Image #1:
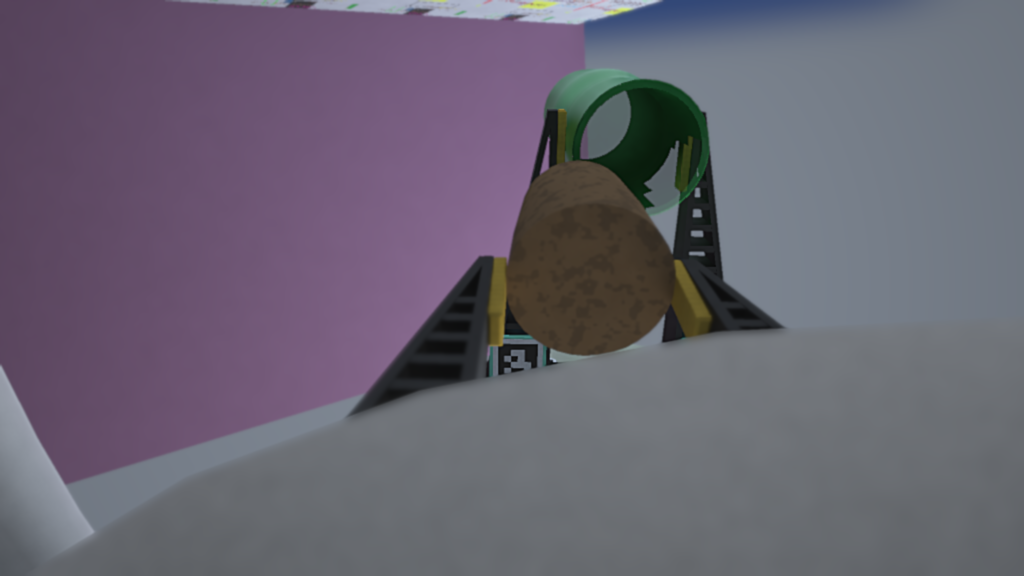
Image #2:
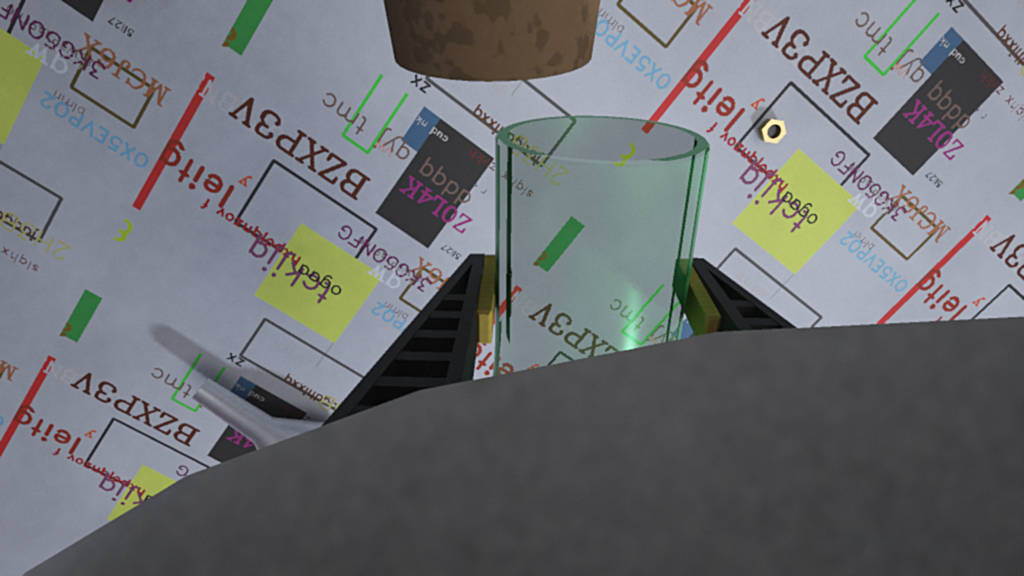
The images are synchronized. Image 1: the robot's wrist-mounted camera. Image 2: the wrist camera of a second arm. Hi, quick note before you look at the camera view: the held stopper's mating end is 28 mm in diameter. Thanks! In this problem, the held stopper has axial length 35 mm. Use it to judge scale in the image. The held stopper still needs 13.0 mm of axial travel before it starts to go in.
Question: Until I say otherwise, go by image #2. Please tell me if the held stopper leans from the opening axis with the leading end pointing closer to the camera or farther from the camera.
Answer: Farther

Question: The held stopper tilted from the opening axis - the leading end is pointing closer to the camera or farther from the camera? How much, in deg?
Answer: 7 degrees farther

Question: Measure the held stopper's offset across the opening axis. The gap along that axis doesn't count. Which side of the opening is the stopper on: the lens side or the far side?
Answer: the lens side

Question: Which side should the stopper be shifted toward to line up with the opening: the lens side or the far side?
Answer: the far side
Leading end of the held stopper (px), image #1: x=575, y=214
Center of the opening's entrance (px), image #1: x=640, y=151
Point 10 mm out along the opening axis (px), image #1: x=649, y=156
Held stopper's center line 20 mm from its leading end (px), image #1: x=583, y=250
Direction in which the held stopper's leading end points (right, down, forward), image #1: [0.03, -0.45, 0.89]
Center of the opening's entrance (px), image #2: x=600, y=136
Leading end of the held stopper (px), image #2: x=493, y=54
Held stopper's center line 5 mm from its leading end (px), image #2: x=492, y=12
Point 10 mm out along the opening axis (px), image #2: x=606, y=68
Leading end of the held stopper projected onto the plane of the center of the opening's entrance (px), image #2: x=493, y=155
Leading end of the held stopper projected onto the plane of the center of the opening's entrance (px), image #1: x=571, y=203
